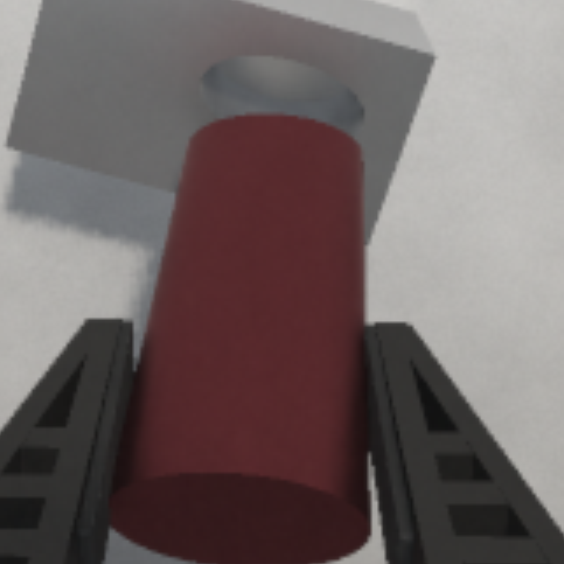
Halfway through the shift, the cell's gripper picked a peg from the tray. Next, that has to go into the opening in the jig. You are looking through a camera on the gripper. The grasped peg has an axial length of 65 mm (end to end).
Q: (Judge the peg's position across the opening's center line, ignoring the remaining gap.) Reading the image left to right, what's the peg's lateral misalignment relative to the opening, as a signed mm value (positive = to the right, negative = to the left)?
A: -1.7 mm

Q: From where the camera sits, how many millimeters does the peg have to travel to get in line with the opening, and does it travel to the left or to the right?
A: 1.7 mm, to the right

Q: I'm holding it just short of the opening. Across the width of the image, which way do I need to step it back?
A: To the right.

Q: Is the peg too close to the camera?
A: No.

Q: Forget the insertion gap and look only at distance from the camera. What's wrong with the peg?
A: Too far from the camera.

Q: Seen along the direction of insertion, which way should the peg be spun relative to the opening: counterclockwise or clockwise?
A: It should be spun clockwise.

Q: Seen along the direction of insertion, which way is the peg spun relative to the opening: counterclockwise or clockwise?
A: It's spun counterclockwise.

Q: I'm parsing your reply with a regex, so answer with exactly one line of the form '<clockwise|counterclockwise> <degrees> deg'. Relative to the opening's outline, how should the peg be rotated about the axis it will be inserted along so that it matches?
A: clockwise 16 deg

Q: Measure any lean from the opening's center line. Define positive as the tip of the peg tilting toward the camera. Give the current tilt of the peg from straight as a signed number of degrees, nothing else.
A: 11

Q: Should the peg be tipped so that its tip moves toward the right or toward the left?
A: Its tip should move toward the left.

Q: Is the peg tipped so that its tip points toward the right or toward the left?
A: Its tip points toward the right.
